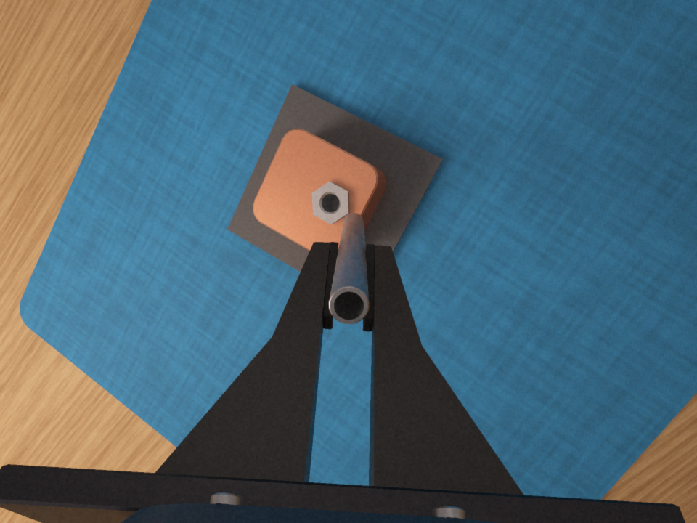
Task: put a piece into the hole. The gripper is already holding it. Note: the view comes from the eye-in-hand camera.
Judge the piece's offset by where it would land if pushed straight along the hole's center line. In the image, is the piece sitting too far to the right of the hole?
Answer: Yes
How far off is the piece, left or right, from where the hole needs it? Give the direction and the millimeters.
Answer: 16.3 mm right
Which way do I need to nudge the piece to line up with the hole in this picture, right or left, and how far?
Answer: Left, 16.3 mm
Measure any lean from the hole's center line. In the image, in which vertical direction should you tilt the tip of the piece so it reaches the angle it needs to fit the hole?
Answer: Down
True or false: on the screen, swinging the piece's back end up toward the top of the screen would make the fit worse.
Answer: False
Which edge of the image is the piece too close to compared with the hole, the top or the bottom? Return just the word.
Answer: bottom
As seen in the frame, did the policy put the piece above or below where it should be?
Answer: Below
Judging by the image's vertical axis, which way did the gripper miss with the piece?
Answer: Down
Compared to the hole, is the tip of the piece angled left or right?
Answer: Left.
